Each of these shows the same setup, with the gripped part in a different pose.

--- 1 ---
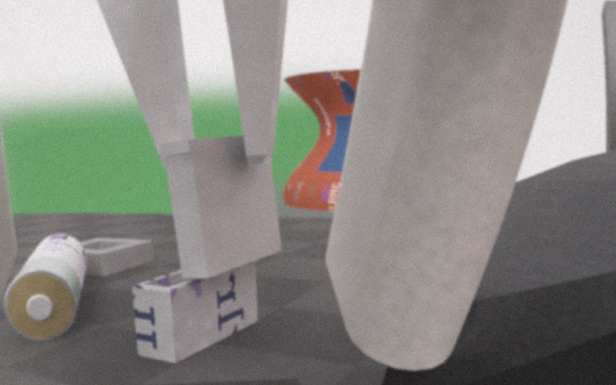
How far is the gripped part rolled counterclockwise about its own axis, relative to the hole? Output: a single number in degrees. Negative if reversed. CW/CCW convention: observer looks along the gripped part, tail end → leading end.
-1.7
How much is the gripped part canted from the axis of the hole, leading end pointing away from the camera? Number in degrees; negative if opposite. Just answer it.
-2.0
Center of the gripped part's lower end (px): (235,264)
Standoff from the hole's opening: 1 mm

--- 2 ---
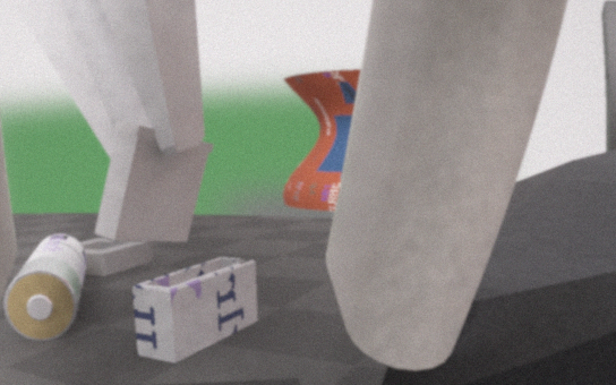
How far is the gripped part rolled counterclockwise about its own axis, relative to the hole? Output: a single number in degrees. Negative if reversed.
0.0
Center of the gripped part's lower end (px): (143,238)
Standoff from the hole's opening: 4 mm

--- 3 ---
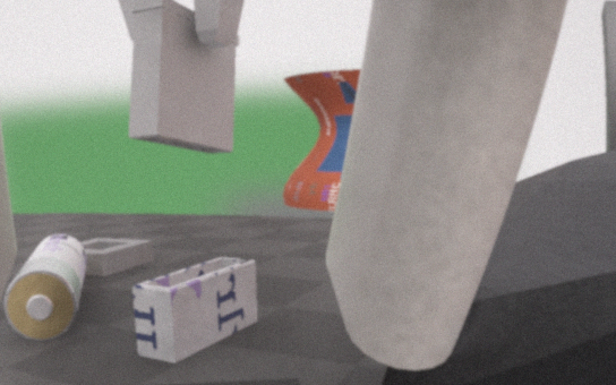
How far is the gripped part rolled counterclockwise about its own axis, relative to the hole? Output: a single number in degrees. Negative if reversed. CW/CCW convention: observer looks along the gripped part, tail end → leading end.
4.2
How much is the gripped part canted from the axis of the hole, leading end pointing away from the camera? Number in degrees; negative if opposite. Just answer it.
-6.6
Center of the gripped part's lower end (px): (184,145)
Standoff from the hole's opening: 23 mm

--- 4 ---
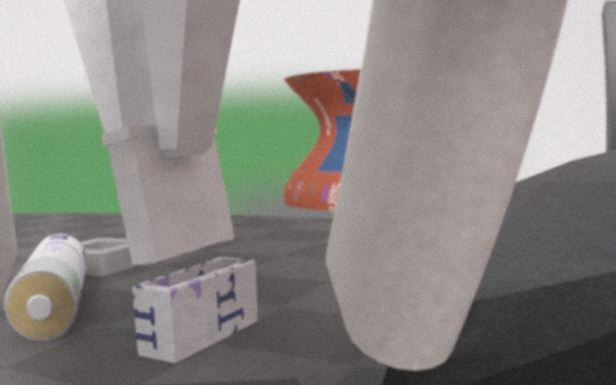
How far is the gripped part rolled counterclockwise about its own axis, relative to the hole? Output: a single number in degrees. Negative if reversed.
0.7
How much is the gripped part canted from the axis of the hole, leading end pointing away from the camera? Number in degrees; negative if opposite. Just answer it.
-5.3
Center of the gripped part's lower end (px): (187,251)
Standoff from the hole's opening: 4 mm

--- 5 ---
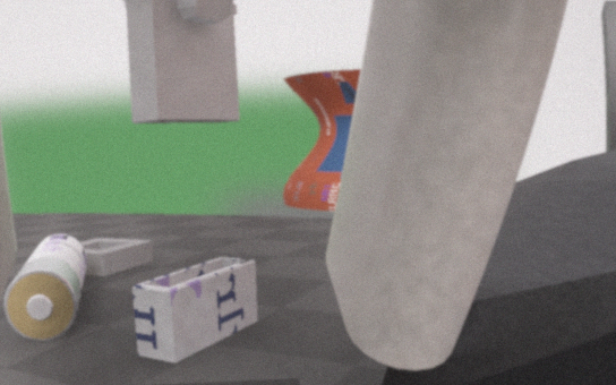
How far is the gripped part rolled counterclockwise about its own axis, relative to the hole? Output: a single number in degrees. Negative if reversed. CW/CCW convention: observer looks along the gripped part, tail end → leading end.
0.0
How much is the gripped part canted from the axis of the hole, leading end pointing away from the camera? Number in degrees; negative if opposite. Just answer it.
0.0
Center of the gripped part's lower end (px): (189,122)
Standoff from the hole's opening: 27 mm

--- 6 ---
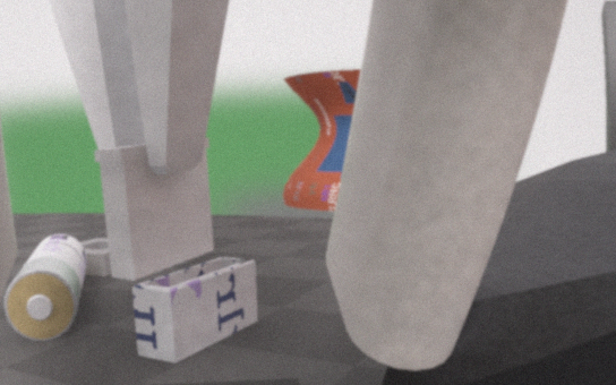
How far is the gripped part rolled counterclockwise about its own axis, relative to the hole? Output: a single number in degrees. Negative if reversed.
0.0
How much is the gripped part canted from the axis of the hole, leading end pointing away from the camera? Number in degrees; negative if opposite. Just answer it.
2.0
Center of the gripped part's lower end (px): (166,264)
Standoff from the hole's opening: 1 mm

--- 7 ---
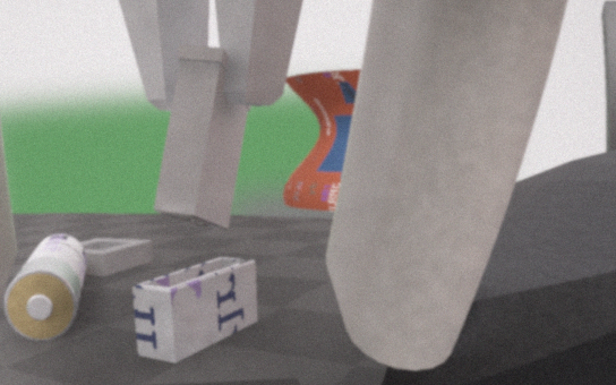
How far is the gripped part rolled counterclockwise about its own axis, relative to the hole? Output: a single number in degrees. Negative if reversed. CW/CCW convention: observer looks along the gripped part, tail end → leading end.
21.9
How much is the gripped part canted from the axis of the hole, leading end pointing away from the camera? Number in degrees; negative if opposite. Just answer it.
-9.7
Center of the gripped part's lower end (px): (195,221)
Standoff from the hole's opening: 11 mm

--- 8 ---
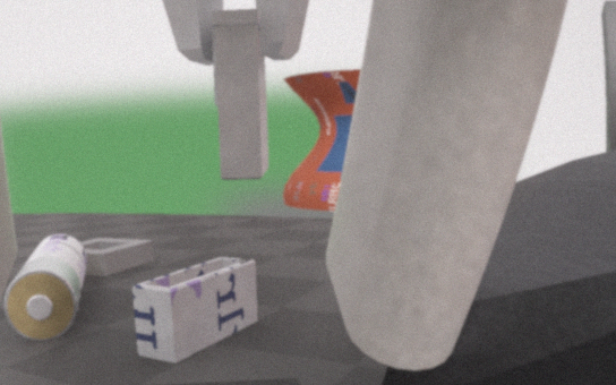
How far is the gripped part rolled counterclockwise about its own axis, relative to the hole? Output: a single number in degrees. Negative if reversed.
27.1
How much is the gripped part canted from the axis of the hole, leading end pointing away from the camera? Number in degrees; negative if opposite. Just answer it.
0.8
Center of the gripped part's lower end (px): (247,173)
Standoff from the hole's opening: 18 mm
